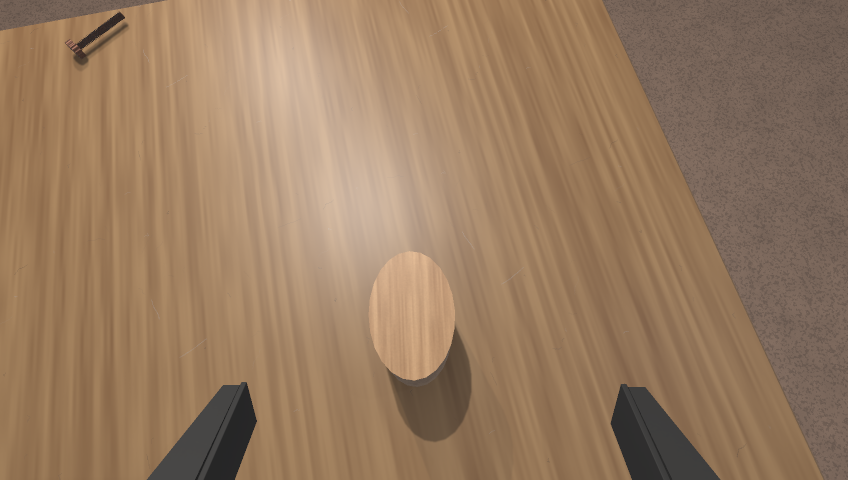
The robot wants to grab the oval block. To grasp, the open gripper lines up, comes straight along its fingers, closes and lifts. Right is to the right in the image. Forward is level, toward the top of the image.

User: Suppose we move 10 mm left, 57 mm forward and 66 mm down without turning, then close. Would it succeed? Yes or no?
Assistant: Yes

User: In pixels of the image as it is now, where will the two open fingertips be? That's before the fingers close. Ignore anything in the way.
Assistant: (296, 270) and (521, 270)

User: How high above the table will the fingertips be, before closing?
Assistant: 42 mm
